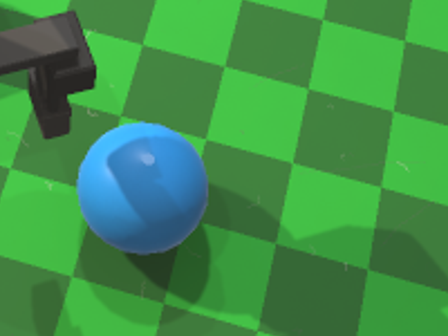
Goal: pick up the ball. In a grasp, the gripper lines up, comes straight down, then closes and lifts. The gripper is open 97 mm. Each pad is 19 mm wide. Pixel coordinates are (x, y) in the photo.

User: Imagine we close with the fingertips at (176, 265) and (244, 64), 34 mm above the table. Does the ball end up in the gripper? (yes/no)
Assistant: no
